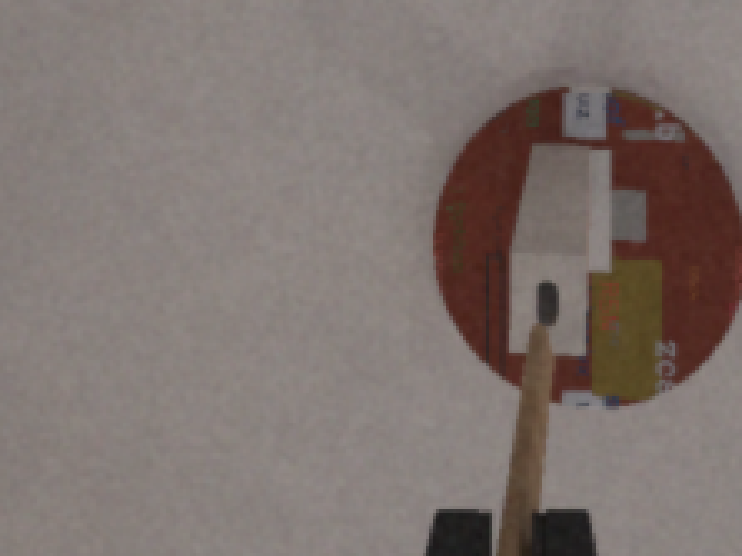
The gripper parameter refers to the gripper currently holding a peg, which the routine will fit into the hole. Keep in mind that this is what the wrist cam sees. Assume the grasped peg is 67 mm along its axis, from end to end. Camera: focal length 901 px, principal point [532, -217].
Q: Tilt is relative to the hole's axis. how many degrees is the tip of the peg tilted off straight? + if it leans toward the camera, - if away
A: -3.1°
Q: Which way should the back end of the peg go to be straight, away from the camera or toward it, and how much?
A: Away from the camera, 3.1 degrees.
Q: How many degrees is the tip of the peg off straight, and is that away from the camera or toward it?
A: 3.1°, away from the camera
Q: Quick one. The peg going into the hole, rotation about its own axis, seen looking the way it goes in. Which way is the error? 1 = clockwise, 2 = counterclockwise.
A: 2
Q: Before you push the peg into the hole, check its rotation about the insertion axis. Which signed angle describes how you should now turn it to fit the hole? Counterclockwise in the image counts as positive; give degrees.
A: -14.4°
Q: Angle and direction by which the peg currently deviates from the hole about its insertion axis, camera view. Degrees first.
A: 14.4° counterclockwise
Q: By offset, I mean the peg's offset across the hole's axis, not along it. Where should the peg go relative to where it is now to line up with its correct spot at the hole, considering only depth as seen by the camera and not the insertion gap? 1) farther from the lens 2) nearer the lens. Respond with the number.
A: 1
